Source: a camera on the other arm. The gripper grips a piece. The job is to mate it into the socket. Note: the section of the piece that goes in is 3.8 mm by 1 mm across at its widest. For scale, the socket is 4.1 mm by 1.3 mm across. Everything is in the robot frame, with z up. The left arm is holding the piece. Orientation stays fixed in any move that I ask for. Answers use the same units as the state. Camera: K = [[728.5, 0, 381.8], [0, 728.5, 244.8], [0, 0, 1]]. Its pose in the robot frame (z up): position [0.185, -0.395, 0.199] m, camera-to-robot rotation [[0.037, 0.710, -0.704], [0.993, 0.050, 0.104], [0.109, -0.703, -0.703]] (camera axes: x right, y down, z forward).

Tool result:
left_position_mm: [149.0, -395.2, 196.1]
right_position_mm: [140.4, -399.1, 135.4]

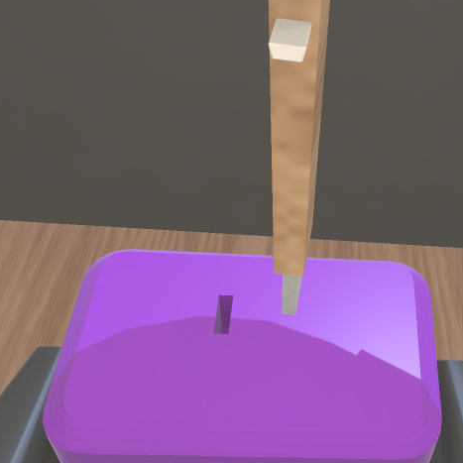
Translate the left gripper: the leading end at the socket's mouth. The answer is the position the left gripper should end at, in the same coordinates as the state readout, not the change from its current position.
[143.4, -401.3, 186.7]
